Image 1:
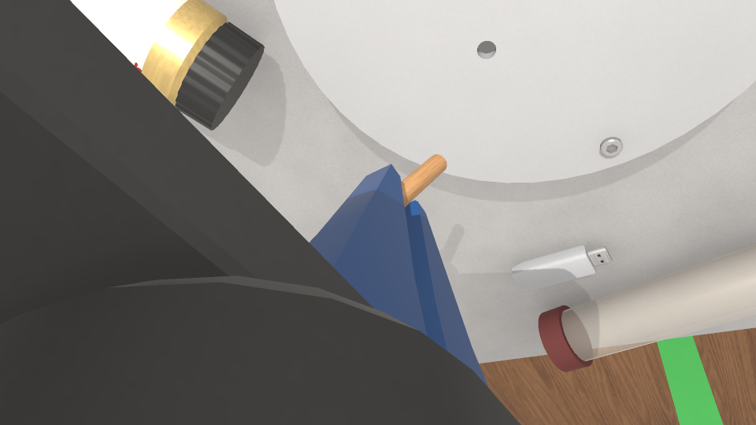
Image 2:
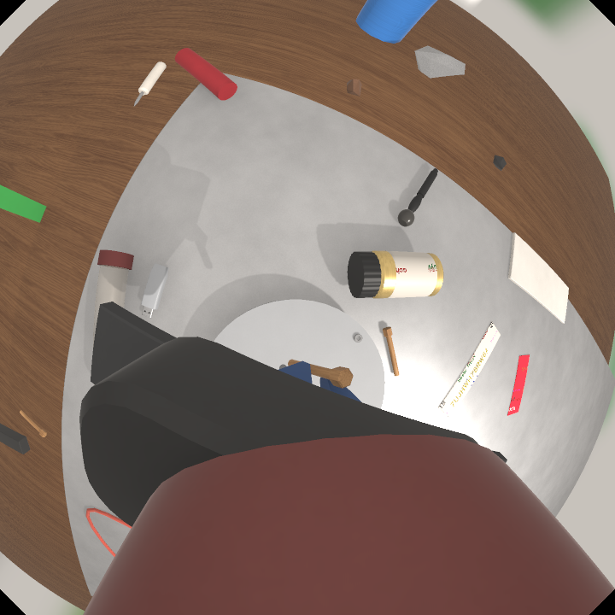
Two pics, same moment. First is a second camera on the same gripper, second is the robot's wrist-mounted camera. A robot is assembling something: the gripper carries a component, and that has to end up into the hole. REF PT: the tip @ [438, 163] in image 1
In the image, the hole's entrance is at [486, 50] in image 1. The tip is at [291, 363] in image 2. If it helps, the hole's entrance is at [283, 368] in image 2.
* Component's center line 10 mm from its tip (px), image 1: [417, 181]
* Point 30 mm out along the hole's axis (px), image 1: [483, 106]
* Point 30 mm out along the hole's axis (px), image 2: [288, 382]
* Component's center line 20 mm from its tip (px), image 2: [314, 370]
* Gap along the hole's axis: 39.3 mm
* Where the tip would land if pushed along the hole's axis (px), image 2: [284, 348]
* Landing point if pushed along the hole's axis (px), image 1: [452, 81]
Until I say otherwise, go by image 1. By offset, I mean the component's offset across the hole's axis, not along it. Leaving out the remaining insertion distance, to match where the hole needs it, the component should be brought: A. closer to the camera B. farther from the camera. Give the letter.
A
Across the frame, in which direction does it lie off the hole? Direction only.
left
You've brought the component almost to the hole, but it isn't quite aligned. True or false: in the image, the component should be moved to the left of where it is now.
False
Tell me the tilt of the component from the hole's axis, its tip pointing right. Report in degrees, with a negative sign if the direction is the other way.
20
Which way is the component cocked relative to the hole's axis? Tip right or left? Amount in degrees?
20° right
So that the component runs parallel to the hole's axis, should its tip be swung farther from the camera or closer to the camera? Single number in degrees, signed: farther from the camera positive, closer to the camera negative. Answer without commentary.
-10
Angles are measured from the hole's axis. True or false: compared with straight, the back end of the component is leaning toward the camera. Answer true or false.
true
